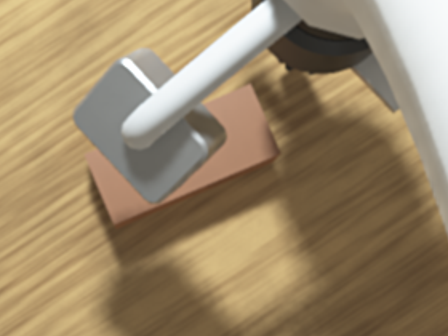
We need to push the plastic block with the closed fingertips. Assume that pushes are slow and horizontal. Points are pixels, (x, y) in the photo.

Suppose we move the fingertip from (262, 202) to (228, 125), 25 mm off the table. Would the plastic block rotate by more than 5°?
Yes
